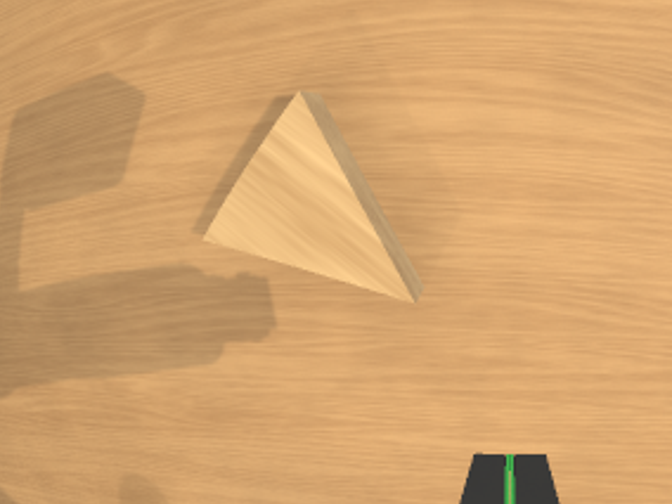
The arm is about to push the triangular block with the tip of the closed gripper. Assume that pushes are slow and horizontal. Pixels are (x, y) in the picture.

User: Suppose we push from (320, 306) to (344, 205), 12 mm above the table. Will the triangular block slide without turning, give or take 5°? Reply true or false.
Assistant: false
